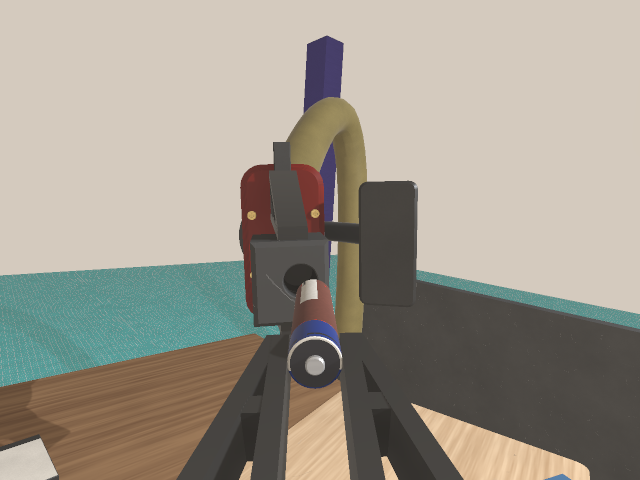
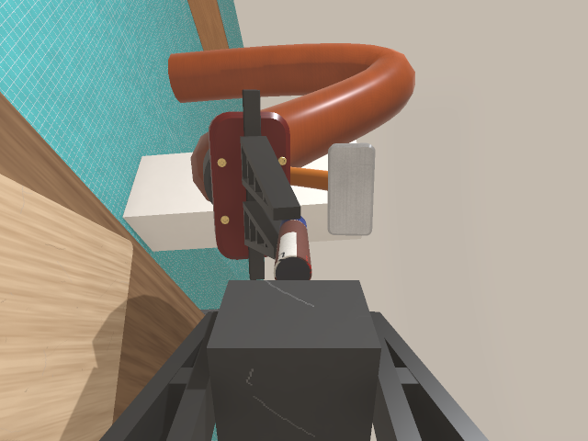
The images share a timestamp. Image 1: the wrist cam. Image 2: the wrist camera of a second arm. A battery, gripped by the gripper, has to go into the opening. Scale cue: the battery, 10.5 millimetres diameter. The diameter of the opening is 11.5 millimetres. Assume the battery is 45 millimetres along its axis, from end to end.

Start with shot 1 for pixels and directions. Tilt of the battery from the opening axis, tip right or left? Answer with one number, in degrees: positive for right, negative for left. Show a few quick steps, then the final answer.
Tip at [313, 295]
30 mm back along its center line: [314, 334]
If it were straight, that would be at [328, 334]
The difference has a component of 13.7 px left
At about 4.47 px/mm, that's 13.7 / 4.47 = 3.1 mm
Its back end leans asin(3.1 / 30) = 6° that way, so its tip points right
Answer: +6

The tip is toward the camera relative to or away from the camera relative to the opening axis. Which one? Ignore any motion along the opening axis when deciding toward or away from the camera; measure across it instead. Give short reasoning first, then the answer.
Shot 1: tip at [313, 295], opening at [300, 281]
Shot 2: tip at [292, 273], opening at [298, 312]
Let g be the gap along the axis, d the offset away from shot 1's camera, and s the offset to the right in shot 1
s ≈ 2.3 mm
In shot 1 it looks 5.5 mm out along the axis: 0.26 g + 0.97 d - 0.03 s = 5.5
In shot 2 it looks 10.2 mm out along the axis: 0.6 g + 0.26 d + 0.75 s = 10.2
Solving: g = 13.2 mm, d = 2.2 mm
Answer: away
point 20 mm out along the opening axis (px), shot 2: [297, 269]
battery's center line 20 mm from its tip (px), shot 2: [293, 247]
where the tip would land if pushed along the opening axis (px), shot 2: [292, 302]
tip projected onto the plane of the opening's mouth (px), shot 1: [309, 284]

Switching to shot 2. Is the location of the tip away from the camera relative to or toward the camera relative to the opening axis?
toward
